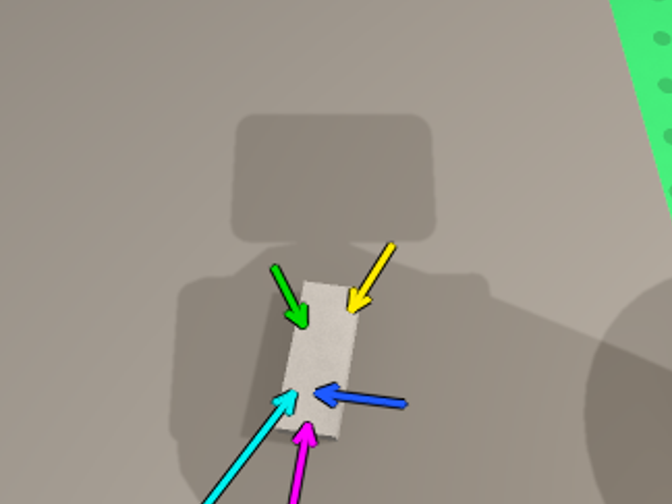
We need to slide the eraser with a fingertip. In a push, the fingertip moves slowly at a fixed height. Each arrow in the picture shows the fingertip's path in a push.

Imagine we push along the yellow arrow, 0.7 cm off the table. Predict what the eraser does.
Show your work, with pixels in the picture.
The push goes from (391, 246) to (351, 309).
In the picture, it goes mostly down.
The center of mass is at (320, 358).
The push's line passes through the center of mass.
Pushing down, through the center of mass, slides it with almost no turn.
Answer: It slides along with almost no turn.
